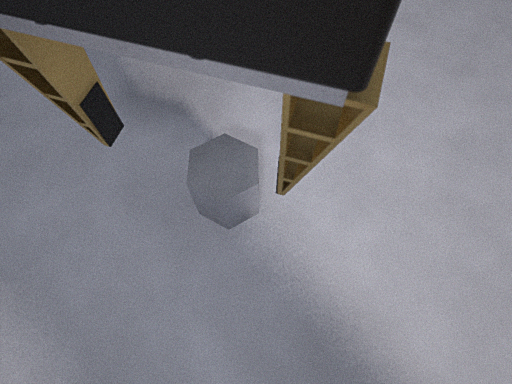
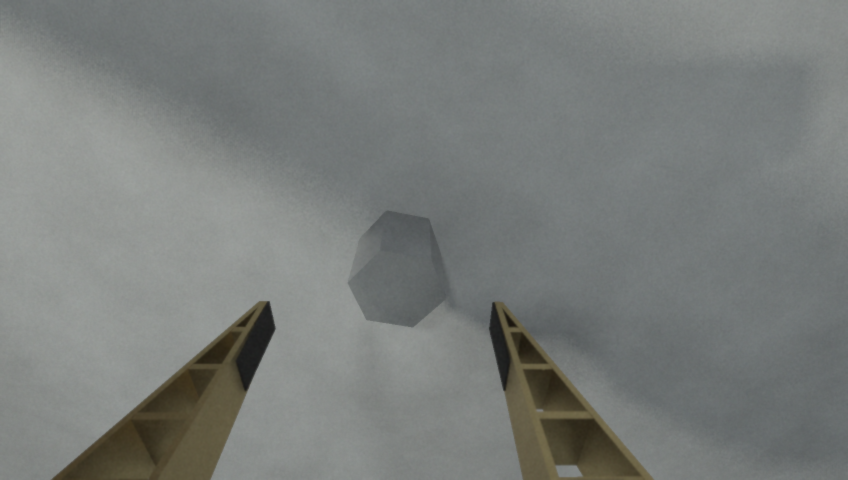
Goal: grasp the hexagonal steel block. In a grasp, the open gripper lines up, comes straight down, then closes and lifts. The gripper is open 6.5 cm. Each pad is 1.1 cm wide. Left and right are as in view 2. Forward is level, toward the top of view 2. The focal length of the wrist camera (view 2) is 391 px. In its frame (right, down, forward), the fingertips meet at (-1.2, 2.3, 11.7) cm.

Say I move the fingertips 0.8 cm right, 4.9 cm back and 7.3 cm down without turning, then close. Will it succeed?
No.

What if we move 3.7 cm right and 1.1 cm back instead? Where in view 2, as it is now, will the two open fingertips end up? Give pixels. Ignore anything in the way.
(398, 341) and (604, 341)

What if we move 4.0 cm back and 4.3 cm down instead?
(321, 322) and (467, 322)
